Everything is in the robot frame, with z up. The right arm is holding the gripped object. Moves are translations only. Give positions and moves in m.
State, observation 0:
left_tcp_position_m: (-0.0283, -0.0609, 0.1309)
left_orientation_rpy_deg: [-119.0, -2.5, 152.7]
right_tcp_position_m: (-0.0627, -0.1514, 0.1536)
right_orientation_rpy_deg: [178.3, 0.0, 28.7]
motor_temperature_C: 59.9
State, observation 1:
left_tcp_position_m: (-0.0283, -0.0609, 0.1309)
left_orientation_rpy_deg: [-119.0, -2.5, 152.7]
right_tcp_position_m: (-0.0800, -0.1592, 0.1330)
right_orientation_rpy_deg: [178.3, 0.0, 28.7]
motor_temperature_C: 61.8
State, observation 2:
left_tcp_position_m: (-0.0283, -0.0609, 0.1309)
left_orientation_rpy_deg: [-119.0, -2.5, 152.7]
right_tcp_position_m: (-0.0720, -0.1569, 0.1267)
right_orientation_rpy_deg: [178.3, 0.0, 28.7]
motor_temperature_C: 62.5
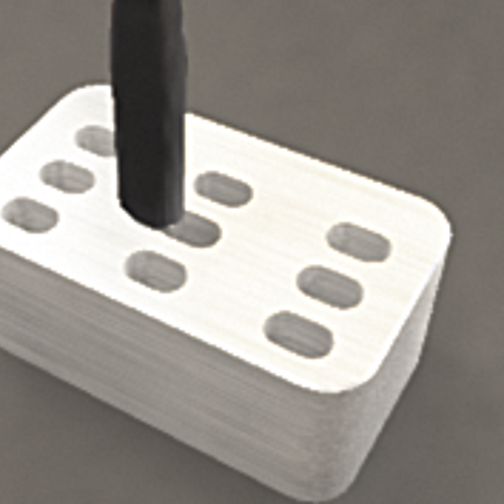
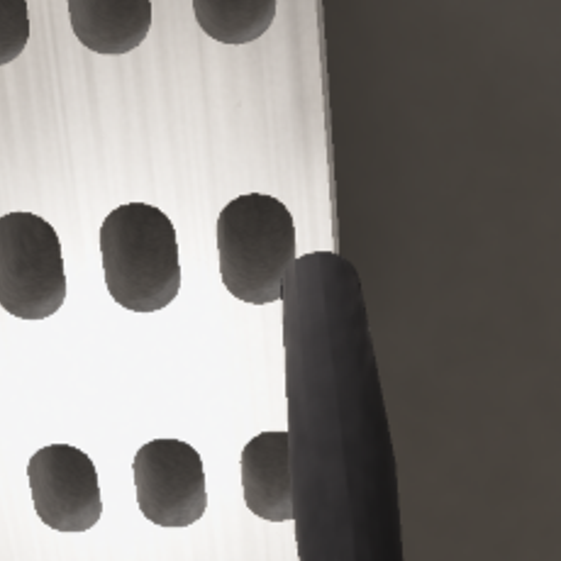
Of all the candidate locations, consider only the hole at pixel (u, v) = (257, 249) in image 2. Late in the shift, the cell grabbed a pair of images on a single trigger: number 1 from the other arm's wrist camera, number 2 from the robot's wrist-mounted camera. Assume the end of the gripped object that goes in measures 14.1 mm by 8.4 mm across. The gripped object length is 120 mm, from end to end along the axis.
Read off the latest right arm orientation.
[178.3, 0.0, 28.7]
